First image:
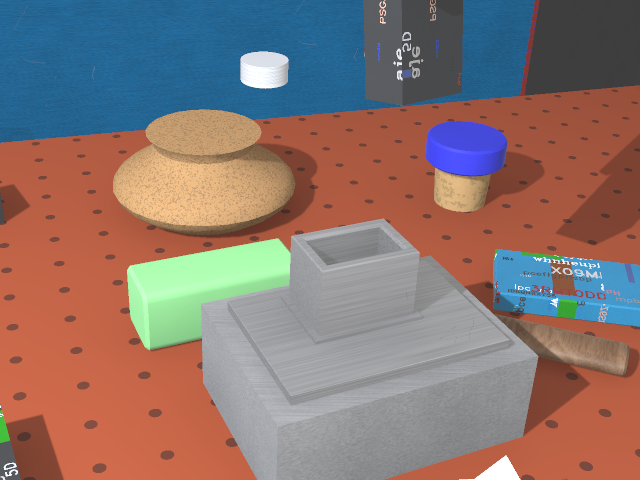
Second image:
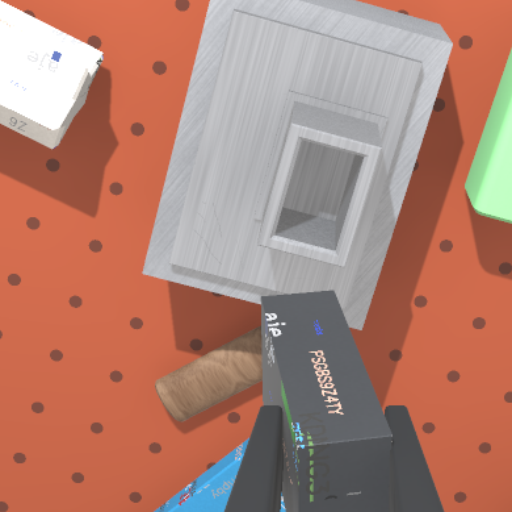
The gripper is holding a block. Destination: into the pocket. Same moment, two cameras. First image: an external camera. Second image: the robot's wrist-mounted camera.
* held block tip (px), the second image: [297, 346]

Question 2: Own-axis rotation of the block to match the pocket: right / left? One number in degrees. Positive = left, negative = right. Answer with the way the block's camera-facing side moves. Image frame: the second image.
-16

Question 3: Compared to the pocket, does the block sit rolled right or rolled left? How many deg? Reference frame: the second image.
left, 16 deg

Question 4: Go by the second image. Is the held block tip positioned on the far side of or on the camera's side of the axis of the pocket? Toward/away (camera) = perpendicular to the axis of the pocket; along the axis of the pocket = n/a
far side

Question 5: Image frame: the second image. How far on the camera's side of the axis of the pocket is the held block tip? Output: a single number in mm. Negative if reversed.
-15.4
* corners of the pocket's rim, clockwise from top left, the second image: [301, 140], [364, 158], [335, 252], [274, 236]
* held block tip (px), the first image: [414, 96]
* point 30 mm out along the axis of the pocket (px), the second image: [316, 247]

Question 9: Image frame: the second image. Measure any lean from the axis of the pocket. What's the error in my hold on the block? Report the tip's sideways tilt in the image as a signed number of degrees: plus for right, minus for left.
-11°

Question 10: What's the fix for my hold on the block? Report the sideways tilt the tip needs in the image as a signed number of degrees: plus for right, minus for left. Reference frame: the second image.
11°
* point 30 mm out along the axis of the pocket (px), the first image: [361, 148]
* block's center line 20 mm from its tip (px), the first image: [413, 21]
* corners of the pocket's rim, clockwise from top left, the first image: [306, 238], [379, 224], [404, 247], [328, 263]

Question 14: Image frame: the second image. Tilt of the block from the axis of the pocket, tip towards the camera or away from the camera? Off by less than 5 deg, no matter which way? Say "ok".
ok

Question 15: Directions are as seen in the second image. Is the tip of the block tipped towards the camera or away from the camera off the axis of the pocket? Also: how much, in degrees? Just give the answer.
towards, 3 deg
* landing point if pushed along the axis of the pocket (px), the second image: [303, 258]
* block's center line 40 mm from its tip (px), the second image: [338, 484]
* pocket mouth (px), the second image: [318, 197]
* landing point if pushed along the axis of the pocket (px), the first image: [400, 232]
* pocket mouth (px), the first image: [354, 243]

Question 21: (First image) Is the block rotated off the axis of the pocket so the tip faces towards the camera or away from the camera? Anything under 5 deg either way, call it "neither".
towards

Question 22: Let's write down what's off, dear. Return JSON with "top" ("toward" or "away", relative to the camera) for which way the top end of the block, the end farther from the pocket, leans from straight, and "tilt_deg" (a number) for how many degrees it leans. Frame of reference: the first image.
{"top": "away", "tilt_deg": 10}
